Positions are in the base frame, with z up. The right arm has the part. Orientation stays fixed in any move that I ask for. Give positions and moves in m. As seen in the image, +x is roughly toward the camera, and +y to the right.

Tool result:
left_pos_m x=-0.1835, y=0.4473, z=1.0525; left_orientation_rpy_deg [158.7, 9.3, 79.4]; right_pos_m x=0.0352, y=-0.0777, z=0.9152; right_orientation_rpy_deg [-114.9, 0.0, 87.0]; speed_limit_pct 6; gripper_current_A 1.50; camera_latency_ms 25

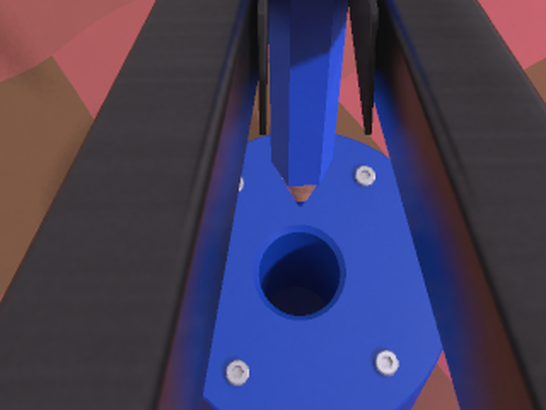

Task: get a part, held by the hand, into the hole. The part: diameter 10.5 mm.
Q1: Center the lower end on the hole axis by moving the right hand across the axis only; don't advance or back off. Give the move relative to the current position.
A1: x=0.0000, y=0.0005, z=0.0000
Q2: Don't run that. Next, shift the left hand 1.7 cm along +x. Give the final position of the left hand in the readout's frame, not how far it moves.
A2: x=-0.1665, y=0.4473, z=1.0525
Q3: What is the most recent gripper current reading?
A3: 1.50 A
